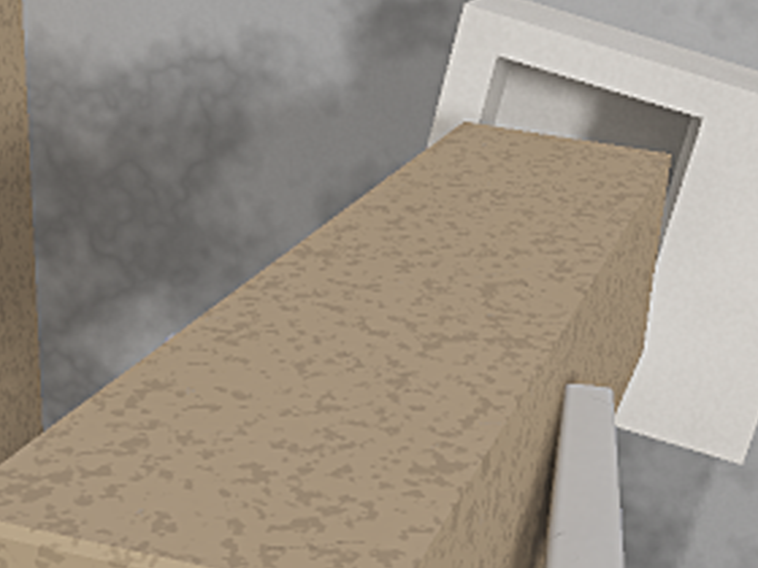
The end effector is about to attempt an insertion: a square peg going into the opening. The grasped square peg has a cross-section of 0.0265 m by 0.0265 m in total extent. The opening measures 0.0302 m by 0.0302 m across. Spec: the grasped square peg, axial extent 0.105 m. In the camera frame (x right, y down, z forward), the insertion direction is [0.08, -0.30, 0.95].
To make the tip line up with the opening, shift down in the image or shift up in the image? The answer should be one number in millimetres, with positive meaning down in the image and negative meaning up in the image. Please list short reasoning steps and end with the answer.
Tip at x=556, y=236, opening at x=570, y=188
Gap along the axis ≈ 22.0 mm
Pushed straight in, it lands at x=569, y=200
Its miss has a component of 12.6 px down in the image
Scale that way ≈ 6.83 px/mm
Offset = 12.6 / 6.83 = 1.8 mm
Answer: -1.8

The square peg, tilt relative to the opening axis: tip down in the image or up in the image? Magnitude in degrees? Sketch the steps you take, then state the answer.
Tip at x=556, y=236
50 mm back along its center line: x=440, y=387
If it were straight, that would be at x=511, y=363
The difference has a component of 28.0 px down in the image
At about 10.0 px/mm, that's 28.0 / 10.0 = 2.8 mm
Its back end leans asin(2.8 / 50) = 3° that way, so its tip points up in the image
Answer: 3° up

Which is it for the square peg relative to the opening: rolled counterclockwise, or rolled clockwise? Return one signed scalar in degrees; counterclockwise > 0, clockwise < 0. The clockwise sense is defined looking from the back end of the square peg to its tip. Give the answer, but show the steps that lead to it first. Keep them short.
Across its tip, its midline runs from x=462, y=220 to x=652, y=253
Matched to the opening, that would run from x=464, y=205 to x=649, y=268
So it's rolled about 10° counterclockwise
Answer: 10

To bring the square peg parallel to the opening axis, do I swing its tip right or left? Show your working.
Tip at x=556, y=236
50 mm back along its center line: x=440, y=387
If it were straight, that would be at x=511, y=363
The difference has a component of 72.0 px left
At about 10.53 px/mm, that's 72.0 / 10.53 = 6.8 mm
Its back end leans asin(6.8 / 50) = 8° that way, so its tip points right
Answer: left
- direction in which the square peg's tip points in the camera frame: [0.21, -0.35, 0.91]
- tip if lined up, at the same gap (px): x=557, y=222
